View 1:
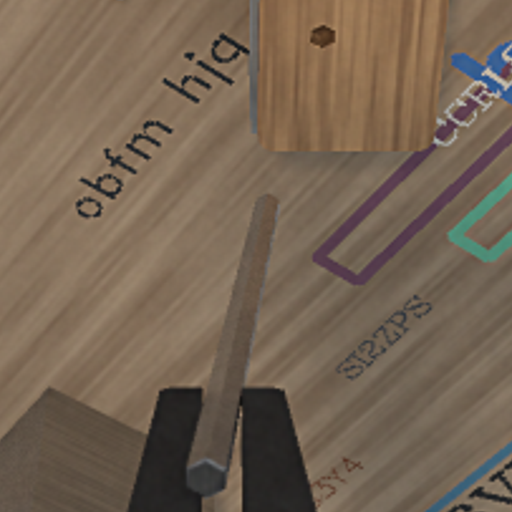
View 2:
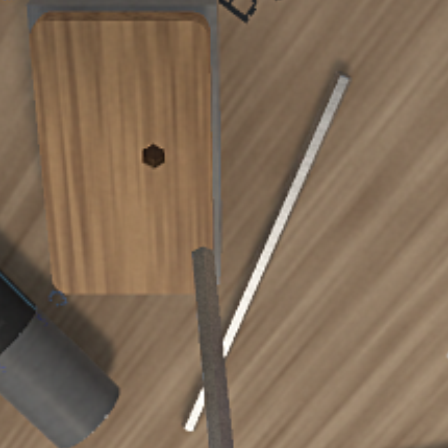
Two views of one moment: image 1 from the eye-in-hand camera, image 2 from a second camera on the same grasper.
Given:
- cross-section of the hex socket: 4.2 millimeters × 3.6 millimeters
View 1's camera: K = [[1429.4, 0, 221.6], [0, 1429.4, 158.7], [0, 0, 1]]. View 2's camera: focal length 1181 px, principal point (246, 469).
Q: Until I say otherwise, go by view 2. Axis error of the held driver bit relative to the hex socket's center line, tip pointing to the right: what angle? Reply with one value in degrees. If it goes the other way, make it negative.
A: -9
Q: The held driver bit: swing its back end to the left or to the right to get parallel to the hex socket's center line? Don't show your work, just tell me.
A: Left
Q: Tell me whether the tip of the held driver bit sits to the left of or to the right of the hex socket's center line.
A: Right
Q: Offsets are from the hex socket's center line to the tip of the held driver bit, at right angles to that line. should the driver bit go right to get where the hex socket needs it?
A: no
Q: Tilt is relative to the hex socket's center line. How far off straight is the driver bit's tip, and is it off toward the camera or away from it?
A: 22°, toward the camera
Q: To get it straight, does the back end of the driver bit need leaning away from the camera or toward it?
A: Toward the camera
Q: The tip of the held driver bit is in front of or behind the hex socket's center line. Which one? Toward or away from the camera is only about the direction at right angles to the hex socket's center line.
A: In front
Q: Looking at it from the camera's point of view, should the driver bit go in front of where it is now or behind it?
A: behind
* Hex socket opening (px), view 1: (322, 37)
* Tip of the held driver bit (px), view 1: (267, 205)
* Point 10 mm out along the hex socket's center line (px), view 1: (326, 71)
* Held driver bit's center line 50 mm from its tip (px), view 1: (238, 334)
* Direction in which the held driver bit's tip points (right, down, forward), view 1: [0.09, -0.23, 0.97]
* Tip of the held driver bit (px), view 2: (202, 254)
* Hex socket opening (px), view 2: (153, 156)
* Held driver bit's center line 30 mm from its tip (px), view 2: (219, 426)
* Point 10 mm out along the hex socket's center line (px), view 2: (149, 176)
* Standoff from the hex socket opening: 43 mm
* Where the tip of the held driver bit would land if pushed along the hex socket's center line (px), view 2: (210, 155)
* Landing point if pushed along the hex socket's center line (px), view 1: (260, 38)
